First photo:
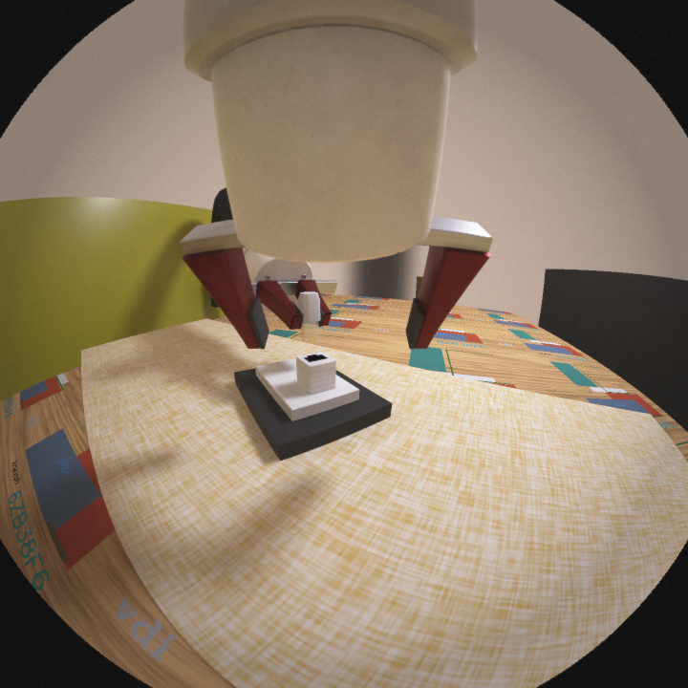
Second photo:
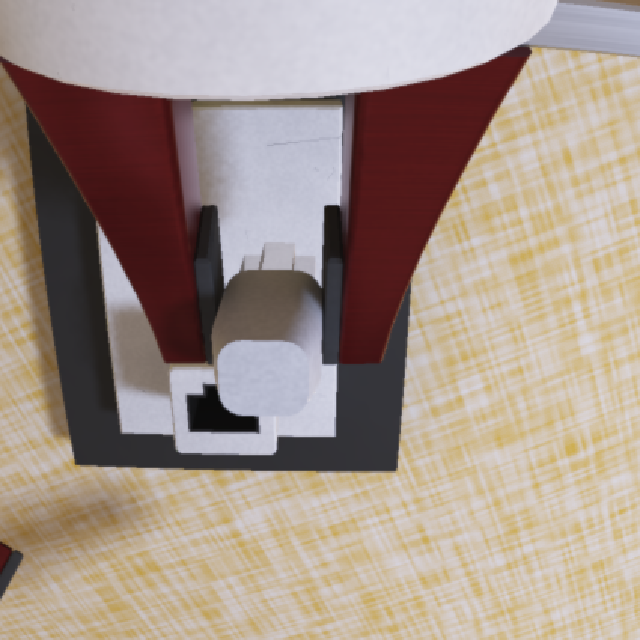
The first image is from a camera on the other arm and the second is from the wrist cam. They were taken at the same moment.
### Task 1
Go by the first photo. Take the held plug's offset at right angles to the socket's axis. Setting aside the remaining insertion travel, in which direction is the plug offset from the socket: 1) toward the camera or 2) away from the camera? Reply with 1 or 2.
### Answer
2
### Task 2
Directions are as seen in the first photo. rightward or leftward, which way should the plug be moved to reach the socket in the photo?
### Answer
rightward
